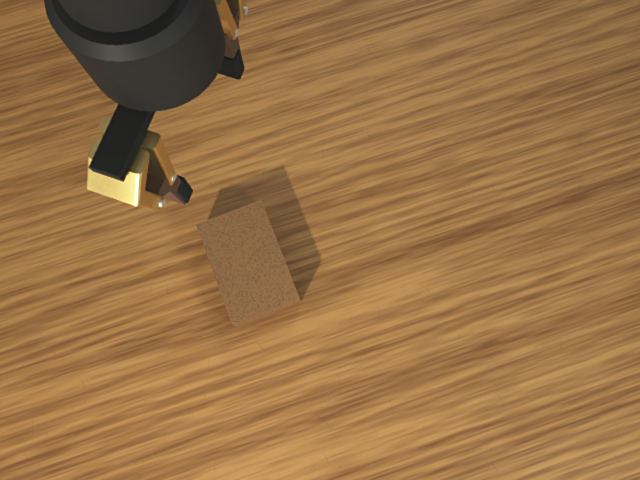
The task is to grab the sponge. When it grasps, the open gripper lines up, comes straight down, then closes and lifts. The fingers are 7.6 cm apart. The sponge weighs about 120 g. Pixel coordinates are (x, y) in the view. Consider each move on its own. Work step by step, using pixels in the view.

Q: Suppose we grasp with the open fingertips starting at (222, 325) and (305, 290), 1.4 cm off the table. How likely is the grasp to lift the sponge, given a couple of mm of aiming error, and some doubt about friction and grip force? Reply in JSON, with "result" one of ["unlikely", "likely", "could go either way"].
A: Way in: clear.
The fingers overlap it by 1.1 cm from their tips.
Width at the pads: 6.0 cm
Once gripped, the pads press on it head-on.
Weight: about 120 g
Center of mass: (248, 263), 4.1 cm horizontally from the middle of where it's gripped
The pads can hold that.
Answer: {"result": "likely"}

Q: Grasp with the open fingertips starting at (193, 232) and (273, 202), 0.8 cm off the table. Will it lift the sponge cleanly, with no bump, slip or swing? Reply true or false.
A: Way in: clear.
The fingers overlap it by 1.8 cm from their tips.
Width at the pads: 5.9 cm
Once gripped, the pads press on it head-on.
Weight: about 120 g
Center of mass: (248, 263), 4.3 cm horizontally from the middle of where it's gripped
The pads can hold that.
Answer: true

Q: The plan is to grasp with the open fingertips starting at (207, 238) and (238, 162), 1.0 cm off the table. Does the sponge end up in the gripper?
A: Way in: a finger hits the sponge at (199, 233).
Answer: No.

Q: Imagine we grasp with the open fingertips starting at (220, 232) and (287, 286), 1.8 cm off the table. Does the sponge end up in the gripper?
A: Way in: a finger hits the sponge at (209, 240).
Answer: No
